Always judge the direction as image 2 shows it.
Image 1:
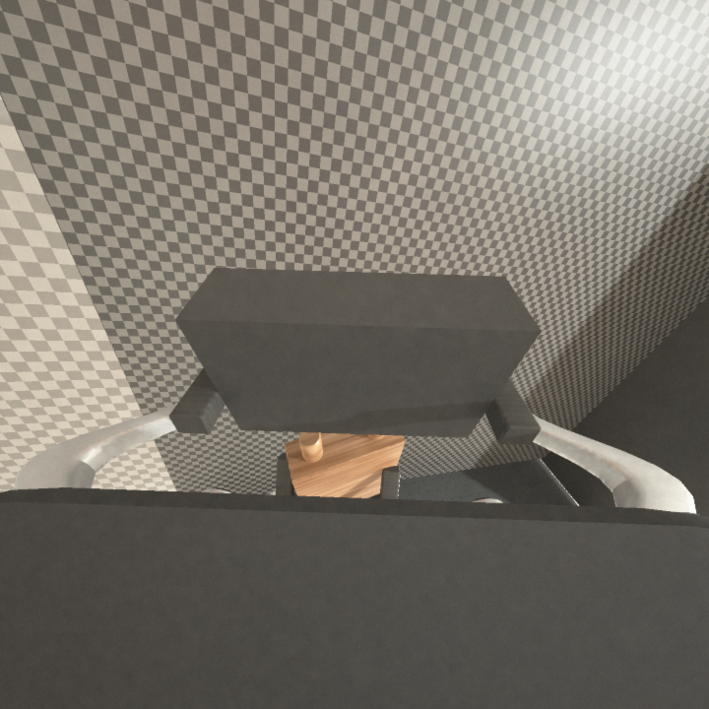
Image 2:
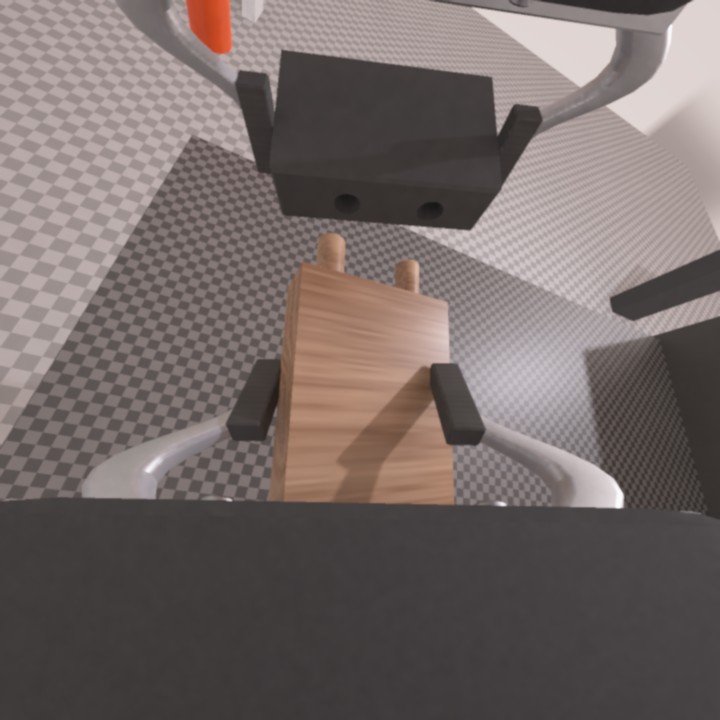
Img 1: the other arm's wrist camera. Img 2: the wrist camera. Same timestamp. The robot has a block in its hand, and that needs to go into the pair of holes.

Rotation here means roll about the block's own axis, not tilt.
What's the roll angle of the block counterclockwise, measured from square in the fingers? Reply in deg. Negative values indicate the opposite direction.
-26
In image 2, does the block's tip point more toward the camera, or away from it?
away
